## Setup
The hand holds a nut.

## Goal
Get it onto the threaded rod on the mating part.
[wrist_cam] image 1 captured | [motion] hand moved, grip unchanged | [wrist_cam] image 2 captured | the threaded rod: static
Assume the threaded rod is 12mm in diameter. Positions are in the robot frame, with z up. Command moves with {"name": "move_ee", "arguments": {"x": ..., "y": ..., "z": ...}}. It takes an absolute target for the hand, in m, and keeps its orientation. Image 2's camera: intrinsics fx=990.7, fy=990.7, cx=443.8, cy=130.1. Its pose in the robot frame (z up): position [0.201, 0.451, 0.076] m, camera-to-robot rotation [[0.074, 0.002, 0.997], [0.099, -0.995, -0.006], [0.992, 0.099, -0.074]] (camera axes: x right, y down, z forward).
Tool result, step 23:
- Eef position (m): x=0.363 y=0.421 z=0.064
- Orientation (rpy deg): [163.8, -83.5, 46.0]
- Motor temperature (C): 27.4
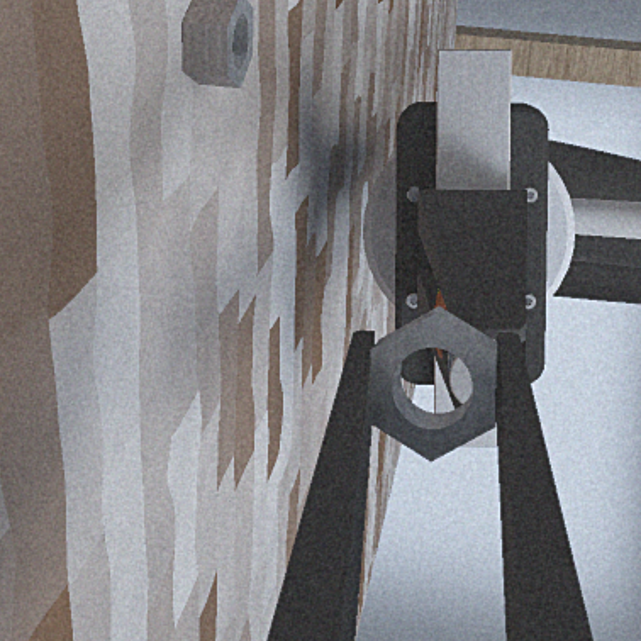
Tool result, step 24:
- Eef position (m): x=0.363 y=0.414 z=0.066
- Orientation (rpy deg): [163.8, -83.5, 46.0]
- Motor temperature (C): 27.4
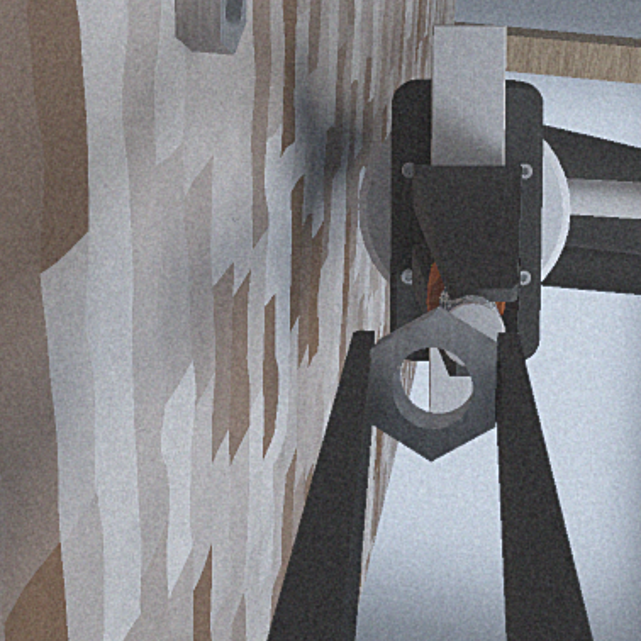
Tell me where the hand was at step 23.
x=0.363 y=0.421 z=0.064

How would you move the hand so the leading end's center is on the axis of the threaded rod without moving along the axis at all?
{"name": "move_ee", "arguments": {"x": 0.364, "y": 0.419, "z": 0.072}}

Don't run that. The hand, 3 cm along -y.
{"name": "move_ee", "arguments": {"x": 0.363, "y": 0.384, "z": 0.066}}
